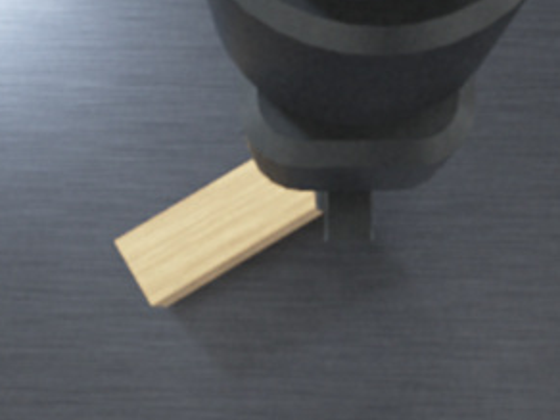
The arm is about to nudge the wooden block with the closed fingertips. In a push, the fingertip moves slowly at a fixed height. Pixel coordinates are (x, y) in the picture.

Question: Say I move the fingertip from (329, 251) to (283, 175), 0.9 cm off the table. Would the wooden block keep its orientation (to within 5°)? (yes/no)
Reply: no
